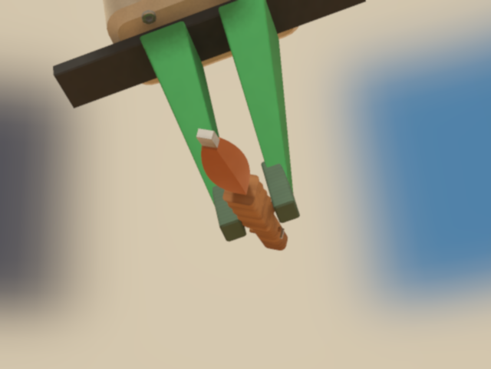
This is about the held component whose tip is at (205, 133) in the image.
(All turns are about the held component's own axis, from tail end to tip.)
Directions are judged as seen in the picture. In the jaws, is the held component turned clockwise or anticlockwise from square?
Clockwise
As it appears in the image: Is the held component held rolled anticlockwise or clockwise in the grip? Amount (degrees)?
31° clockwise
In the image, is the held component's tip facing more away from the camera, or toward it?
Toward
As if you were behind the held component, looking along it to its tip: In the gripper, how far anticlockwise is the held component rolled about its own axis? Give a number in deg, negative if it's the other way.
31
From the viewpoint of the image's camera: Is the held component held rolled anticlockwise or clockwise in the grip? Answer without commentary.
Clockwise
